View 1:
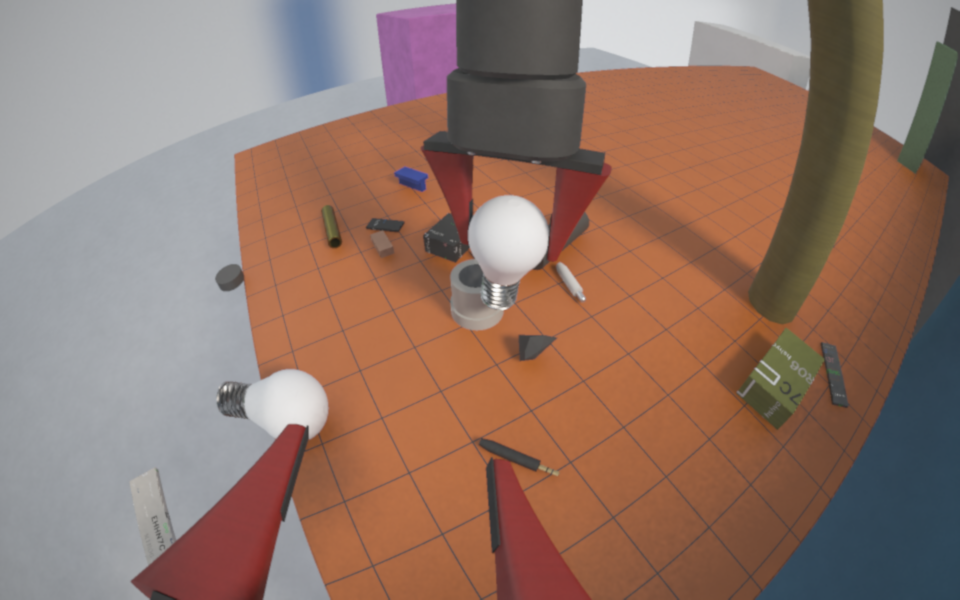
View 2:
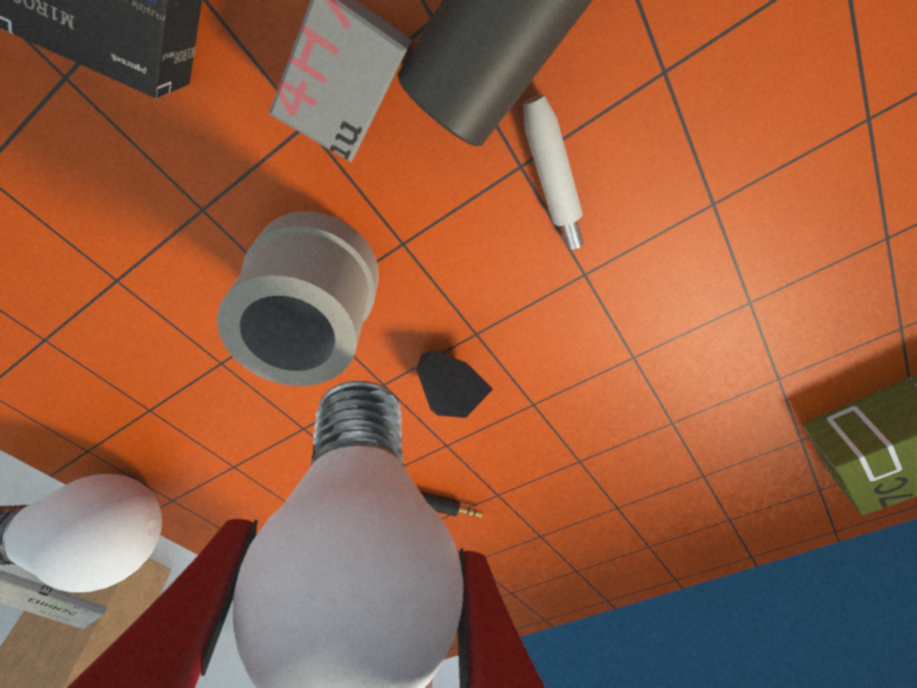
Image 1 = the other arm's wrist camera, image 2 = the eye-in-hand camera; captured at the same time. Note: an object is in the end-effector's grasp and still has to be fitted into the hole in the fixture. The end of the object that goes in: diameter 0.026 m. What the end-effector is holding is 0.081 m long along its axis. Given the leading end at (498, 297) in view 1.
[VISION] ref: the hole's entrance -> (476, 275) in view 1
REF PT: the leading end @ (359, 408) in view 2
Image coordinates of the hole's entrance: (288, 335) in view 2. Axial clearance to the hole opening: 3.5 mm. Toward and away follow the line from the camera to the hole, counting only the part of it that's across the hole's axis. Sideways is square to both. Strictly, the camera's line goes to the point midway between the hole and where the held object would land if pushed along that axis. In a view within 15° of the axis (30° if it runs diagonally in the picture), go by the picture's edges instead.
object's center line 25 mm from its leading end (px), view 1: (502, 272)
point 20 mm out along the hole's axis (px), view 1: (475, 255)
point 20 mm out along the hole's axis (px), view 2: (267, 381)
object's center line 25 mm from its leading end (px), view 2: (357, 474)
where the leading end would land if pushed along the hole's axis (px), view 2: (361, 400)
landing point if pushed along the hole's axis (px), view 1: (498, 300)
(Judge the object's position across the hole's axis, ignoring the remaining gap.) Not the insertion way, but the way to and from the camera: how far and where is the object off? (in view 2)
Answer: 17.5 mm too far from the camera
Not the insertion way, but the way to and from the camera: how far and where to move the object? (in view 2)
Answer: 17.5 mm closer to the camera
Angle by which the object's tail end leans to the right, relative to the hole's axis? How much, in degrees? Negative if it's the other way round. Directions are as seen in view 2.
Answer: 7
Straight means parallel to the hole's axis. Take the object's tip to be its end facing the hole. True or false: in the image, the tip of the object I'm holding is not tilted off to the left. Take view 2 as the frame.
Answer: False
